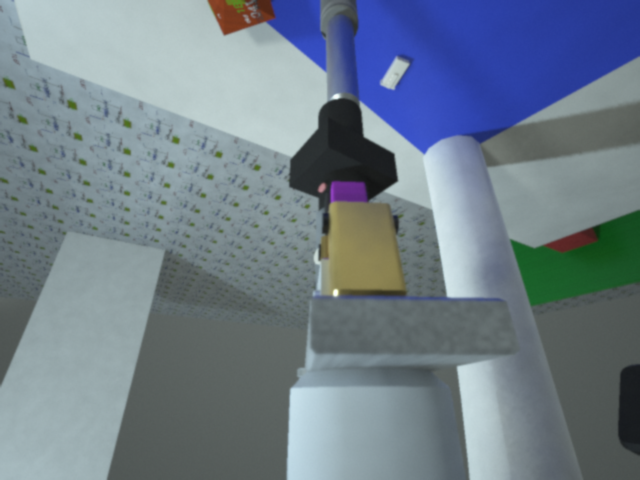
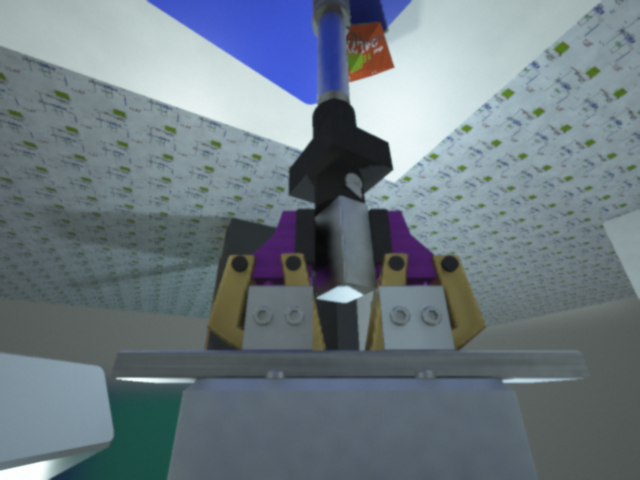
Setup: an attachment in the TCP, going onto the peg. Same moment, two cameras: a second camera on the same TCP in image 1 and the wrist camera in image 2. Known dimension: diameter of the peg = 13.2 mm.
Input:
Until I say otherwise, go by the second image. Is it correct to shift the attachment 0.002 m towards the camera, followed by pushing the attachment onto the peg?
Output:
Yes. It's already straight, so go ahead.
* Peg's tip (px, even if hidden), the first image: [343, 110]
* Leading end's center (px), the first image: [340, 116]
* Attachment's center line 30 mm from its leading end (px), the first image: [342, 178]
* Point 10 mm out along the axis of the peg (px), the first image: [344, 128]
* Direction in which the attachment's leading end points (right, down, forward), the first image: [0.00, -0.90, 0.43]
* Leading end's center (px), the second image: [333, 117]
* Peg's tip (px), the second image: [333, 108]
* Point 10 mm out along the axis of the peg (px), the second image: [334, 126]
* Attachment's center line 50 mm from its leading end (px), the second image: [341, 226]
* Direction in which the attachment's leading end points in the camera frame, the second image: [-0.03, -0.89, 0.46]
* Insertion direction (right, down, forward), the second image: [0.00, -0.89, 0.46]
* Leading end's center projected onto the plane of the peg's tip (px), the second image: [333, 111]
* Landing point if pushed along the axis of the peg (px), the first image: [339, 110]
